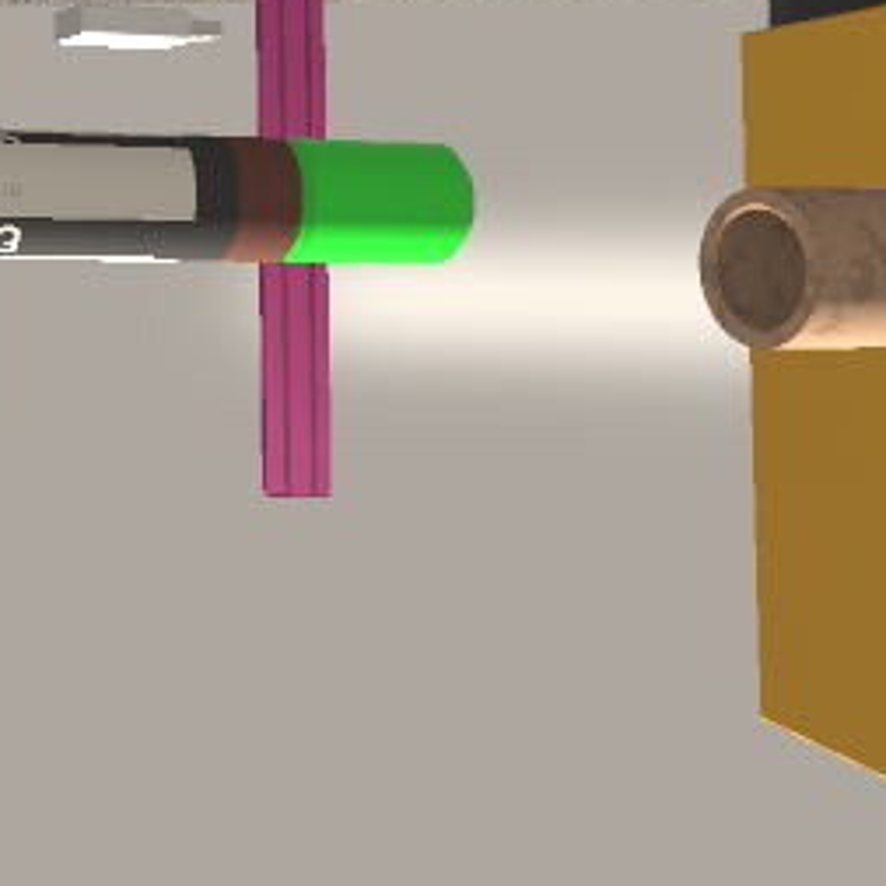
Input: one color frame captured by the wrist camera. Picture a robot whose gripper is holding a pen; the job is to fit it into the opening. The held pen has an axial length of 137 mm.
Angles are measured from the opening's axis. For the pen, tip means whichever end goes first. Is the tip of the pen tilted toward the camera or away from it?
away

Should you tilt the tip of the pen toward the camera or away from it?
toward

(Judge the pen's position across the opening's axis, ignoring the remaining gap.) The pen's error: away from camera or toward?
Toward the camera.

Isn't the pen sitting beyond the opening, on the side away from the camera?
No

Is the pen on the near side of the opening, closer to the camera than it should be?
Yes

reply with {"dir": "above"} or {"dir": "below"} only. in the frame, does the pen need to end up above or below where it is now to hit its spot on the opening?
{"dir": "below"}

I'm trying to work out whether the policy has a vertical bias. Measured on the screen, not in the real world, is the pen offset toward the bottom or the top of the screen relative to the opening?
Top

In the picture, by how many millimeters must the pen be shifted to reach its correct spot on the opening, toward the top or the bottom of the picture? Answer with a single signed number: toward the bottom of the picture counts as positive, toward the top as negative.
+5 mm
